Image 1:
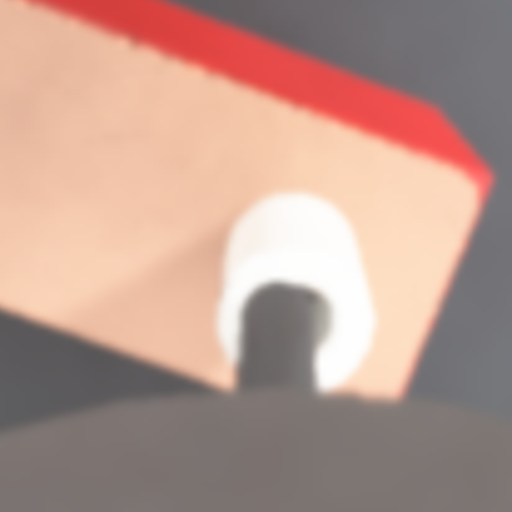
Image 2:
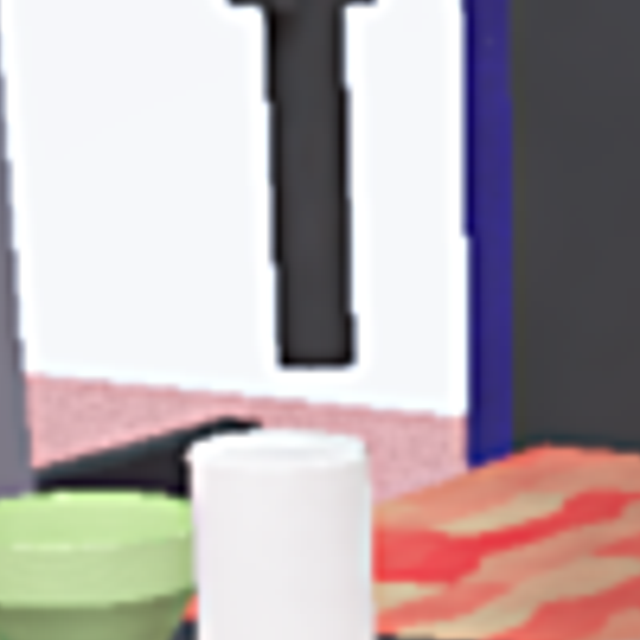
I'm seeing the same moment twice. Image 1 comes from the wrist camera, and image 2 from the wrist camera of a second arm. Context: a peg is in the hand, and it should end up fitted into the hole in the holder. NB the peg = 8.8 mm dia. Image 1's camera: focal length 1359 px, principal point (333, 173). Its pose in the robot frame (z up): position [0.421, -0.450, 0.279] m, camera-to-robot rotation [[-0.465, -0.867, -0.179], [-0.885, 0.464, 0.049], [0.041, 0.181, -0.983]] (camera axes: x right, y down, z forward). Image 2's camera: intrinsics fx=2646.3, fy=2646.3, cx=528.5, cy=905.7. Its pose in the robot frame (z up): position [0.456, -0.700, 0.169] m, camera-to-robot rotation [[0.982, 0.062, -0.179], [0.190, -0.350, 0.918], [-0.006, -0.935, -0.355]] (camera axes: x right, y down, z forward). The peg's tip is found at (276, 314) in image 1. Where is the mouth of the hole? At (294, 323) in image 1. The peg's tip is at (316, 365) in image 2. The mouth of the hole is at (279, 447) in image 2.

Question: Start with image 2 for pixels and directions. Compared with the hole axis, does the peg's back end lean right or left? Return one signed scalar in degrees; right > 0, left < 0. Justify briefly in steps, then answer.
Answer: Leading end at (316, 365)
30 mm back along its center line: (306, 67)
If it were straight, that would be at (306, 67)
The difference has a component of 0.0 px right
At about 9.9 px/mm, that's 0.0 / 9.9 = 0.0 mm
Its back end leans asin(0.0 / 30) = 0° that way
=> 0
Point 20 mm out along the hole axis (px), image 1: (296, 375)
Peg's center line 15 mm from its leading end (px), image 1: (276, 354)
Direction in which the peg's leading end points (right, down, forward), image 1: [-0.04, -0.18, 0.98]
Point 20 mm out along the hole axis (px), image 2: (271, 256)
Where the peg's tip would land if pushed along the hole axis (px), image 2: (319, 448)
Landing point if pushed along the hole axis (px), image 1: (276, 294)
